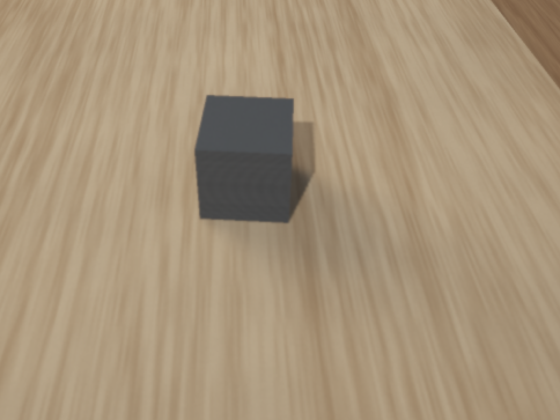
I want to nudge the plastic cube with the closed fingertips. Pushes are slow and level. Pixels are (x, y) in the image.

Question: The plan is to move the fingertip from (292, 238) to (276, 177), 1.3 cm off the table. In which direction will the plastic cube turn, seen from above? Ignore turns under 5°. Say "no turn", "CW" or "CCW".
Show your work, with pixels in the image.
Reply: In the image, it goes mostly up.
The center of mass is at (247, 158).
The push's line passes right of the center of mass.
Pushing up, right of the center of mass, turns it counterclockwise.
Answer: CCW
